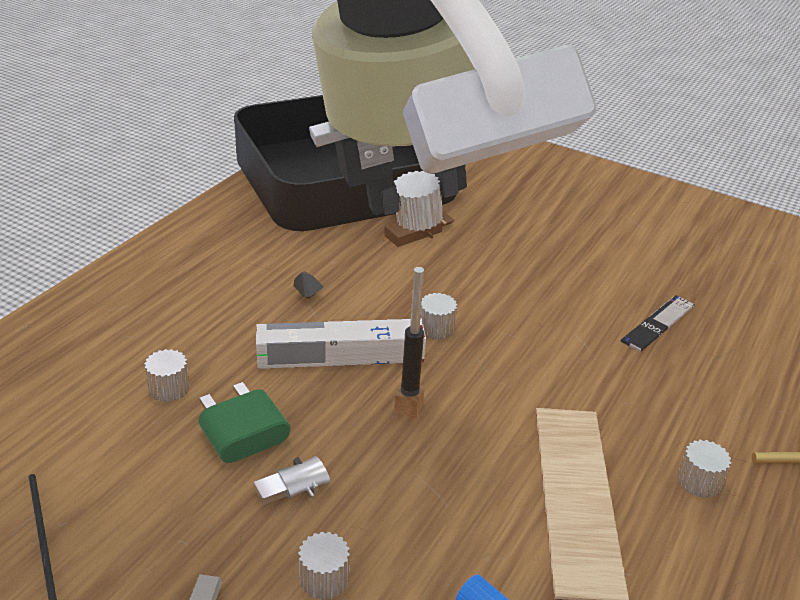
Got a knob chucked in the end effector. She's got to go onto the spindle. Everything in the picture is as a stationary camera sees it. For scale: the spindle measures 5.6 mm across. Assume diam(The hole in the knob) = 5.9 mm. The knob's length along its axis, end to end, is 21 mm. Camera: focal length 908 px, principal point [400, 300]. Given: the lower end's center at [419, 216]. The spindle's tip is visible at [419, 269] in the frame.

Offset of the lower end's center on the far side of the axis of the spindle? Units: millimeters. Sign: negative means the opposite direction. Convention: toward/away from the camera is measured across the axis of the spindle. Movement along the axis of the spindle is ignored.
10
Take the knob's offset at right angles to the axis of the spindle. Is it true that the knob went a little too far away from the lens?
Yes
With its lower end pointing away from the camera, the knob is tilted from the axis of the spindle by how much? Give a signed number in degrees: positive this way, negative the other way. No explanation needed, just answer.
5
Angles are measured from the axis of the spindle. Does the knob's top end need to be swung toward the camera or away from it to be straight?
The top end needs to be swung away from the camera.
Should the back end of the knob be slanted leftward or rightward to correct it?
It should be slanted rightward.
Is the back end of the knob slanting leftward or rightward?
It slants leftward.
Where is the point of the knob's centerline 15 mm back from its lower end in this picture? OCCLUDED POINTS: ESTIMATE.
[417, 194]
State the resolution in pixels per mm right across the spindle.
1.8
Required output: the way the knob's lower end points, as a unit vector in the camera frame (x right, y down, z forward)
[0.11, 0.75, 0.66]
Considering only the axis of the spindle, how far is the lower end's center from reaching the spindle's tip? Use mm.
28 mm
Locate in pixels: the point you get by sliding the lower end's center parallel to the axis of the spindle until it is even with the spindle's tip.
[416, 259]
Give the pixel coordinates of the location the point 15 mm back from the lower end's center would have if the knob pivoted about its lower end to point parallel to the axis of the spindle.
[421, 193]
